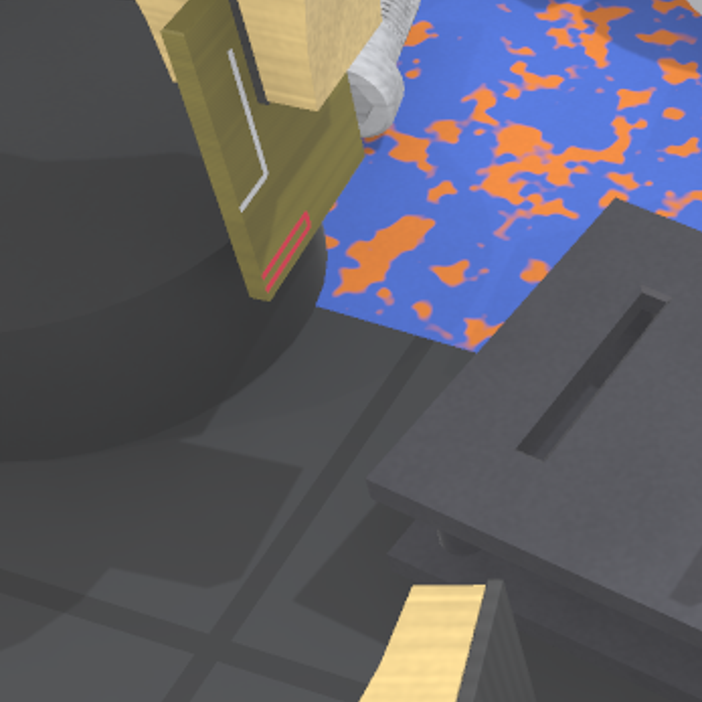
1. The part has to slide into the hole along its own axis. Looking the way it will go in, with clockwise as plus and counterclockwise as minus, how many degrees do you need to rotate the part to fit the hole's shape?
+14°
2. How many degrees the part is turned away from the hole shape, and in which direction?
14° counterclockwise
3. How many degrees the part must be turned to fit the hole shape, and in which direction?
14° clockwise
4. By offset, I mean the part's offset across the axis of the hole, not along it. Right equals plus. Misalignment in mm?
-26.0 mm
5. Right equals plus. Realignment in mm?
26.0 mm
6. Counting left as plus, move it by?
-26.0 mm
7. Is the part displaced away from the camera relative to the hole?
Yes
